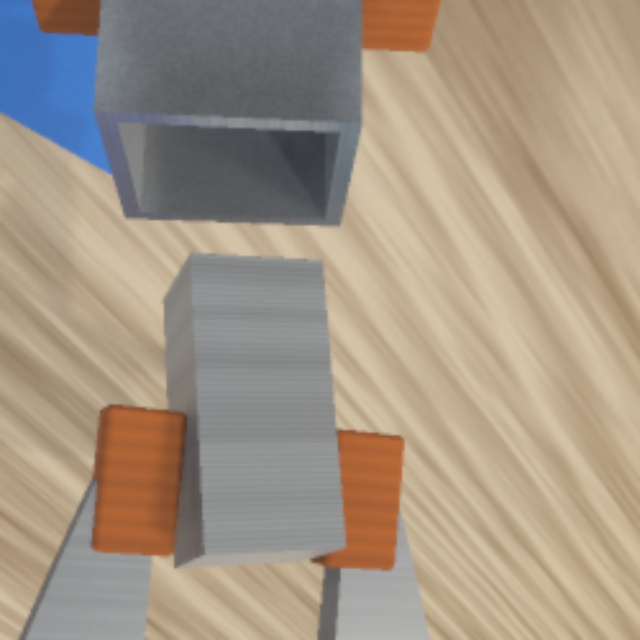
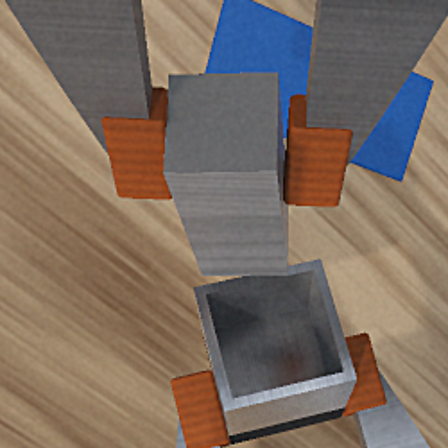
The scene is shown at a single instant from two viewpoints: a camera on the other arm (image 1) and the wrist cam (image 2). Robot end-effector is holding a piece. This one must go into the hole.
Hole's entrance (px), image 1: (231, 175)
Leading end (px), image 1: (240, 280)
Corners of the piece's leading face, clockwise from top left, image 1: (190, 252), (322, 259), (282, 303), (162, 298)
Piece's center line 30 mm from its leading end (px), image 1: (255, 528)
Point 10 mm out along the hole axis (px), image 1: (228, 265)
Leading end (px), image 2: (245, 236)
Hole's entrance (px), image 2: (274, 332)
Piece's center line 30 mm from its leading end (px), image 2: (224, 136)
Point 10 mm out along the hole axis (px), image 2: (275, 311)
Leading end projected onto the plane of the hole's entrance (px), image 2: (246, 249)
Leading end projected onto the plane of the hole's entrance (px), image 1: (241, 239)

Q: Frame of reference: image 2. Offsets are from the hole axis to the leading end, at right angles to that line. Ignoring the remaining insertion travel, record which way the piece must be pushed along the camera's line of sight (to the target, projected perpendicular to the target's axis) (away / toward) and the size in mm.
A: Toward, 17 mm

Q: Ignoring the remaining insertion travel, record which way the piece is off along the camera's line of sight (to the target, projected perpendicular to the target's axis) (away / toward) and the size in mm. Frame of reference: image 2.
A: Away, 17 mm

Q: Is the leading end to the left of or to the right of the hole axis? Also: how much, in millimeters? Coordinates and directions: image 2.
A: Left, 5 mm

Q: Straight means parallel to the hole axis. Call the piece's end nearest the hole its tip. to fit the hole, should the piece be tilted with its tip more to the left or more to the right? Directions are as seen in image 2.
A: left

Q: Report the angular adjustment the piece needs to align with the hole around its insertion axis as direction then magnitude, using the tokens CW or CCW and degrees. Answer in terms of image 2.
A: CCW 16
